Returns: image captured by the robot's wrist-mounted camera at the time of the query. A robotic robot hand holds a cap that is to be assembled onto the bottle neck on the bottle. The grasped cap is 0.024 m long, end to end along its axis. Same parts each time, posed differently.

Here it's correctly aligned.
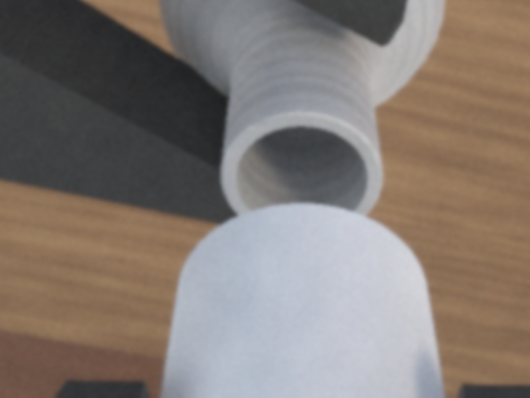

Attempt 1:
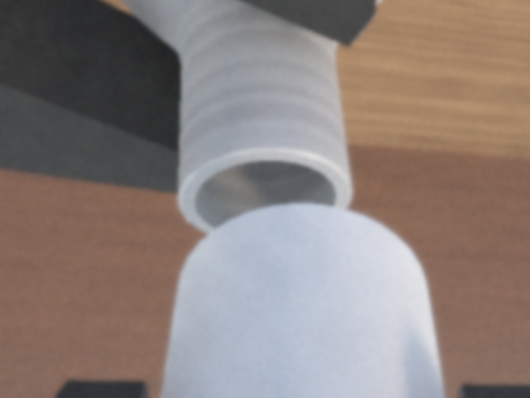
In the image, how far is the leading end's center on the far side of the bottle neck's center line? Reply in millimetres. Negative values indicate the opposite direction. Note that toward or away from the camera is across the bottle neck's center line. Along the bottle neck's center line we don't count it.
-0.5
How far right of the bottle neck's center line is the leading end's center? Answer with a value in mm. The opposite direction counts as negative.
3.0
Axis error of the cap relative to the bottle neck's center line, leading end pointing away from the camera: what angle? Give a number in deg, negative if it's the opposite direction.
18

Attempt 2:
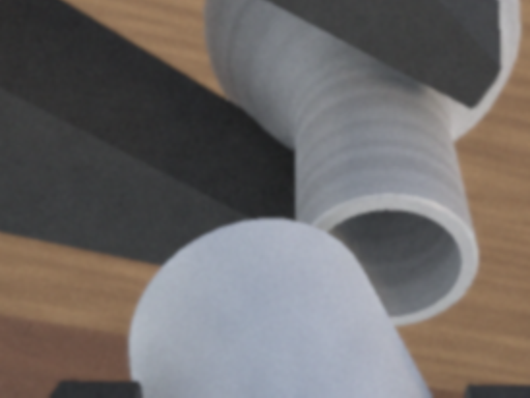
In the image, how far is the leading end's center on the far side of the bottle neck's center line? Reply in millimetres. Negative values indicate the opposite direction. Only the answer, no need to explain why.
2.3
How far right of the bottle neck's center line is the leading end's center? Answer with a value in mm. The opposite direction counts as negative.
-12.9
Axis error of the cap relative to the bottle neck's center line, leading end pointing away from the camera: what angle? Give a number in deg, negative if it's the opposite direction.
13

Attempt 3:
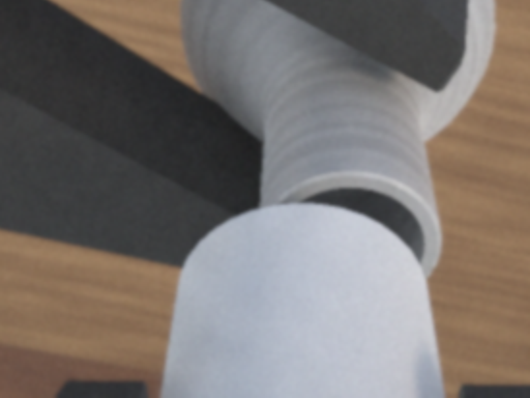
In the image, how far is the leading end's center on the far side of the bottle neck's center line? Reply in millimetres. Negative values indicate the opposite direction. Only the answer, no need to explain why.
1.7
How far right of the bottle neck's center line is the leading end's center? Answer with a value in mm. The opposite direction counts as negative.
-4.7
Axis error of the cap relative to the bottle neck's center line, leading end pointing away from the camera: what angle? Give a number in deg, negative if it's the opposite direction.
0

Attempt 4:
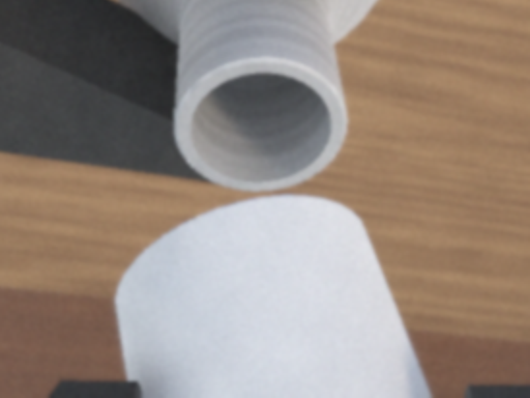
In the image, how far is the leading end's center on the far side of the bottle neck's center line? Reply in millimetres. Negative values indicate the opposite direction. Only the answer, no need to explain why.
3.9
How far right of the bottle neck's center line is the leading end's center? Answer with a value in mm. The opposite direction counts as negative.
-2.3
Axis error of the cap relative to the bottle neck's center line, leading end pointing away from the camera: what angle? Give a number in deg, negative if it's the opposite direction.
-12

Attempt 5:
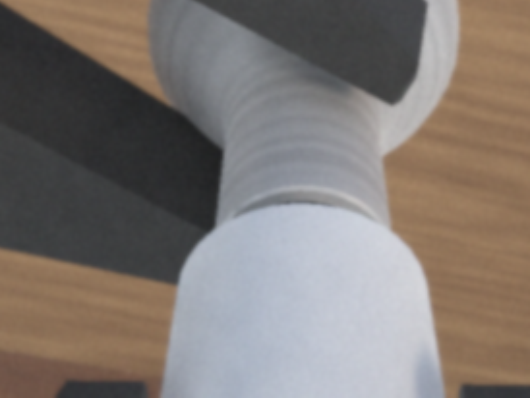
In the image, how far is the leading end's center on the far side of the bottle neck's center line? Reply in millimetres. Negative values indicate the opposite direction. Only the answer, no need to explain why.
0.0
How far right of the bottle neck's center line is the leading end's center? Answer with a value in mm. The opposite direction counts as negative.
-0.1
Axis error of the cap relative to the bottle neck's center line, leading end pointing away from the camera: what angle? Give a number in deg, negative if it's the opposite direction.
0

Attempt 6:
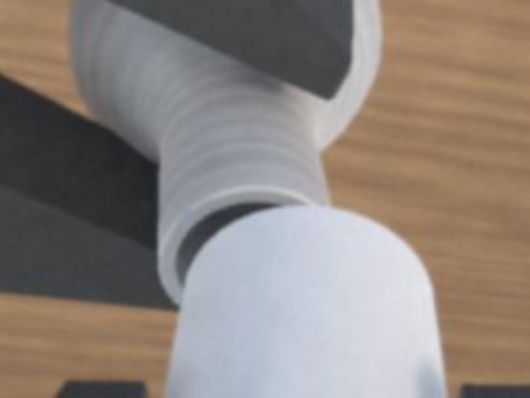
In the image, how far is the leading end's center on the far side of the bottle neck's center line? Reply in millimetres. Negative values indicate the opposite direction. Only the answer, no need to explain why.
1.7
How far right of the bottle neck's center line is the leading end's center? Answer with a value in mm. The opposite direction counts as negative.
4.9
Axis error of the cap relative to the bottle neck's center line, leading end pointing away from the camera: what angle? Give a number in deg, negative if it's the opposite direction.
2

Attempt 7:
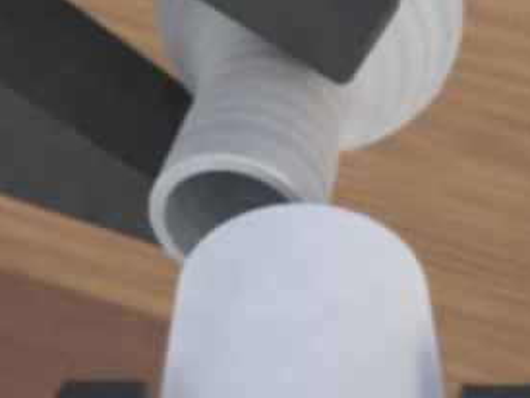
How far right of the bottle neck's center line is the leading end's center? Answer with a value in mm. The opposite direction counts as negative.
8.3
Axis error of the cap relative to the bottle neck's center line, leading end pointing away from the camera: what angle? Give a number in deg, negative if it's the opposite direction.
3
